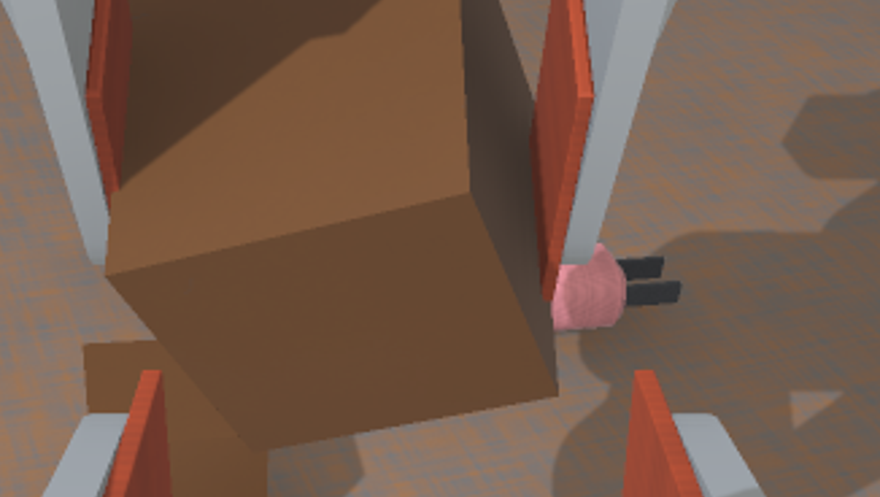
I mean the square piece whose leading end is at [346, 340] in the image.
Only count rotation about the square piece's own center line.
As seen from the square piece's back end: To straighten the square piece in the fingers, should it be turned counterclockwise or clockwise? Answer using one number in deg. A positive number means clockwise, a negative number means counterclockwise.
-19.8
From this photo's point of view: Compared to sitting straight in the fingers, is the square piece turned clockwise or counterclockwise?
Counterclockwise
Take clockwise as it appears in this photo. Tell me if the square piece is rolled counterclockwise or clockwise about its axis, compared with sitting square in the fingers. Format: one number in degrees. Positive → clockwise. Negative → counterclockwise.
-19.8
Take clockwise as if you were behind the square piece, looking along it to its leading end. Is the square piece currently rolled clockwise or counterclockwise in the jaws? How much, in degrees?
Clockwise, 19.8°
